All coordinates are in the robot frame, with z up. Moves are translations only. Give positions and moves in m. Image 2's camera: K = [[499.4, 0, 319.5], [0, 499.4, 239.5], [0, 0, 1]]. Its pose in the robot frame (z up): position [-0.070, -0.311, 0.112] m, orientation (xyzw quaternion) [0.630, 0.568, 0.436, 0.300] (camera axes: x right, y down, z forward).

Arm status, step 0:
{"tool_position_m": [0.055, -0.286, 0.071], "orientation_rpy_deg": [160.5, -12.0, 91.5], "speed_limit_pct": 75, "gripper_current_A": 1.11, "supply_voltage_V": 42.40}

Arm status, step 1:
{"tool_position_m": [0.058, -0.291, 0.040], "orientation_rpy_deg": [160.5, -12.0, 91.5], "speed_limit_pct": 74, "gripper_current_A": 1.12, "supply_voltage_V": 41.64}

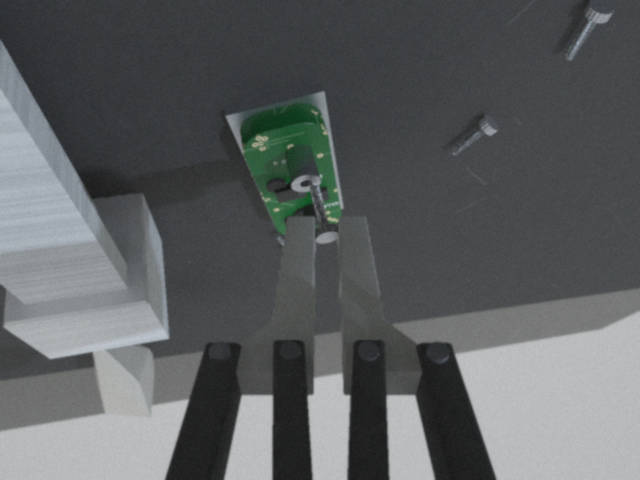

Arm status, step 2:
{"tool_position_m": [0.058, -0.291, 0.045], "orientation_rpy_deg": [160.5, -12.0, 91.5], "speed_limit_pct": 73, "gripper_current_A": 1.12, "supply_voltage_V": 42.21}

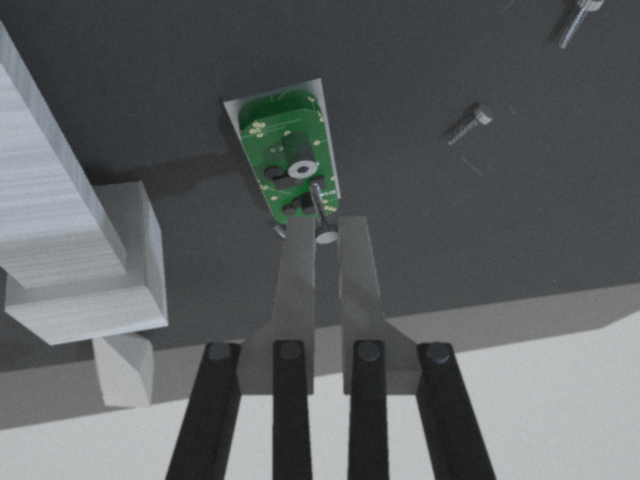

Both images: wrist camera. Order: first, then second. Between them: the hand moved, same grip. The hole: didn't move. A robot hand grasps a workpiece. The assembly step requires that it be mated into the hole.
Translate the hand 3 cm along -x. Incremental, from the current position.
[-0.030, 0.000, 0.000]
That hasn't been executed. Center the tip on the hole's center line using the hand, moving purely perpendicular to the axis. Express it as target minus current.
[0.000, -0.002, 0.000]
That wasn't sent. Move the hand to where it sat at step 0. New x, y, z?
[0.055, -0.286, 0.071]
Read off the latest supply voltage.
42.21 V
